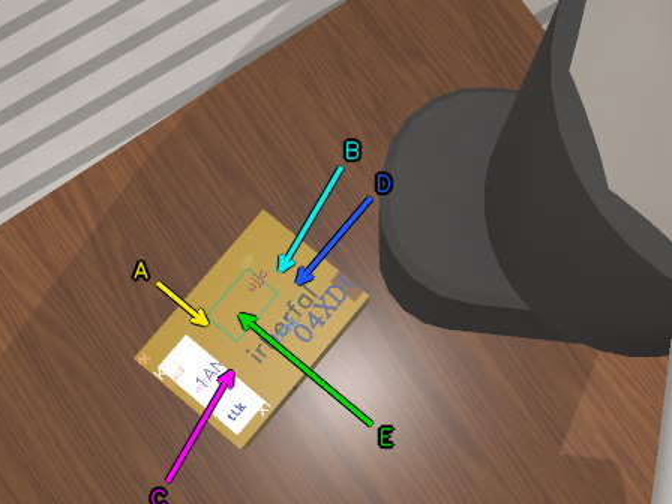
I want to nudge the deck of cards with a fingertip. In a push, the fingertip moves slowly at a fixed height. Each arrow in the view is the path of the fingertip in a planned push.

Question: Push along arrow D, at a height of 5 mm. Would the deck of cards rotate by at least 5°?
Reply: No.
